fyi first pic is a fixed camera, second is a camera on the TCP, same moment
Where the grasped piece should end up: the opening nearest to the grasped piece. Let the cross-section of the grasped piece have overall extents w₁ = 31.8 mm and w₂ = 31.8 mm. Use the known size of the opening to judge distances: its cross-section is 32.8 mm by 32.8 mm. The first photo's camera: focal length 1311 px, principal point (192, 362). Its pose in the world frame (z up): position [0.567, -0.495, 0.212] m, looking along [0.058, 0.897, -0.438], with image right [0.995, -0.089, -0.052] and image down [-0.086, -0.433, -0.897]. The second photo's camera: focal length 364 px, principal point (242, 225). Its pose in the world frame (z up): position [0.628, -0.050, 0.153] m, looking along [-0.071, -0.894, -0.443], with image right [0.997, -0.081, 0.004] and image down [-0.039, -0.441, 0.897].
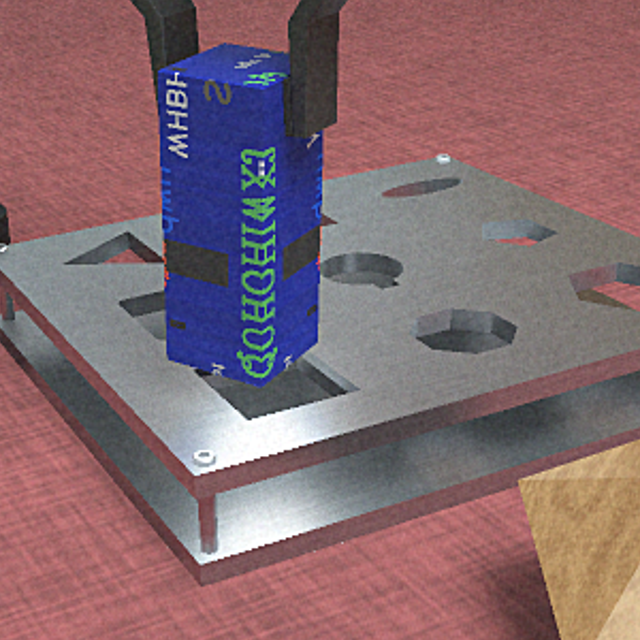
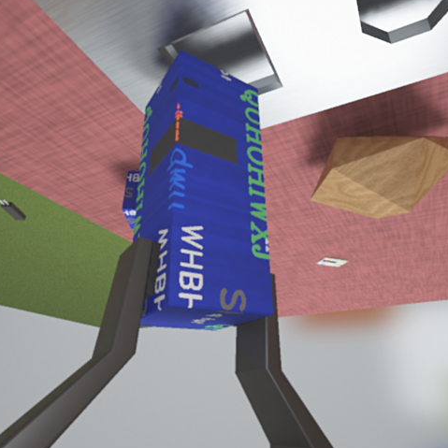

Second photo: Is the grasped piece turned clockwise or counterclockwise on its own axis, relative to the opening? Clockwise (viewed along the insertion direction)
counterclockwise
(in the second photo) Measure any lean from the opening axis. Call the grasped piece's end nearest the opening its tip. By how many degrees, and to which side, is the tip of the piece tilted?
2° to the left
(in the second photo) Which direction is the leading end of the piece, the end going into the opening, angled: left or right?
left
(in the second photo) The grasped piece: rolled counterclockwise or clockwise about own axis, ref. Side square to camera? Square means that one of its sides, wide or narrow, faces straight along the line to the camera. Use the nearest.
clockwise
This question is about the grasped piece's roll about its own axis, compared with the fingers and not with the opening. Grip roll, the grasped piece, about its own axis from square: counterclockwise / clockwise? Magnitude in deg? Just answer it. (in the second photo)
0°
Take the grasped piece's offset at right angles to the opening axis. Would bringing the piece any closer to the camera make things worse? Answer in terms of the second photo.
No
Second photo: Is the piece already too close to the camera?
No
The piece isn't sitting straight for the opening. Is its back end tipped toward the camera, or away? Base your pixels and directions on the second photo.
Away
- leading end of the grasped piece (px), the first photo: (243, 352)
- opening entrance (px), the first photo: (274, 379)
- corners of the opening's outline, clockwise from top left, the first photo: (201, 371), (296, 347), (351, 388), (251, 416)
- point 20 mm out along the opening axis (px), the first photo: (273, 318)
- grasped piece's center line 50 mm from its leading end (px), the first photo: (242, 189)
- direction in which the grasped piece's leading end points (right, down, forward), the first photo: [0.02, 0.88, 0.47]
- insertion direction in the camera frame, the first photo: [0.05, 0.90, 0.44]
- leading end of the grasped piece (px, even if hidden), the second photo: (200, 96)
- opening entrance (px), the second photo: (224, 68)
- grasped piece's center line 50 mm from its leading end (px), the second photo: (198, 213)
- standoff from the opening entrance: 1.1 cm
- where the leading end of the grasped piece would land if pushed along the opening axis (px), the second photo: (201, 76)
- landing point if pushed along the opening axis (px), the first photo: (244, 386)
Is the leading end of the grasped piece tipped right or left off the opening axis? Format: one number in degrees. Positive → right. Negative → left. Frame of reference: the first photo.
-2
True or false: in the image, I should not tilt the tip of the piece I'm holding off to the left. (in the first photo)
True
